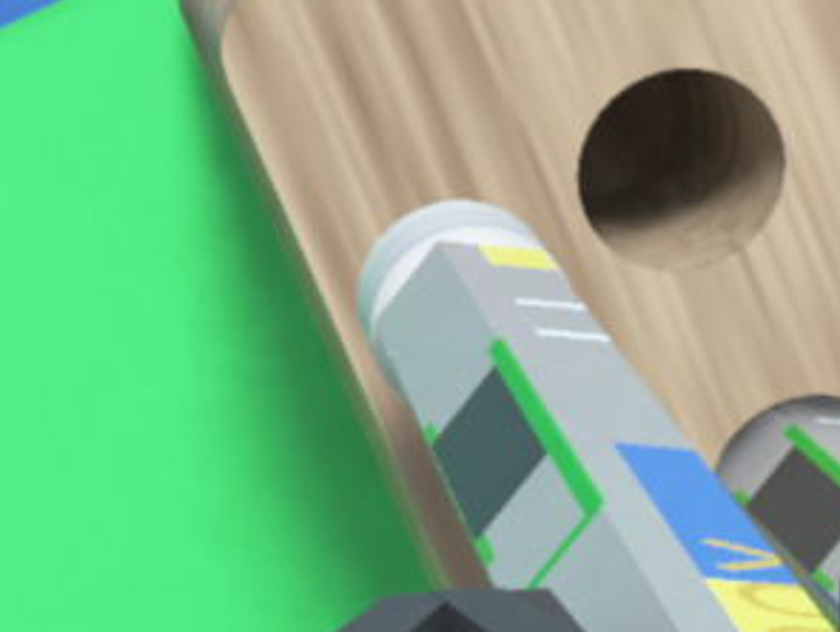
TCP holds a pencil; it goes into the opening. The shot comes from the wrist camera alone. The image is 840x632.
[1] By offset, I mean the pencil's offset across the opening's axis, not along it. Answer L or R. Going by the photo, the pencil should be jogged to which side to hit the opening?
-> R

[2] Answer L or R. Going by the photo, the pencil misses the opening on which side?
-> L

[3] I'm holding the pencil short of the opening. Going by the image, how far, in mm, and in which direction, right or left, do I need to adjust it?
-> 15 mm, right

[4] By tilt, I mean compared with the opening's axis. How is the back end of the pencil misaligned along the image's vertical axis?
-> Tilted down

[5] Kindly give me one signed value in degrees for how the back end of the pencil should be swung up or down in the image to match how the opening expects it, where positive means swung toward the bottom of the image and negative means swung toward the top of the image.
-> -1.9°

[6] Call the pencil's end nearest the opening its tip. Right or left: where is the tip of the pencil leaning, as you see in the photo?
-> right

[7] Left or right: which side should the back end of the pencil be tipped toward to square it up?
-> Right

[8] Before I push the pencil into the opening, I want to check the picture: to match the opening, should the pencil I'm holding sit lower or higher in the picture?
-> higher
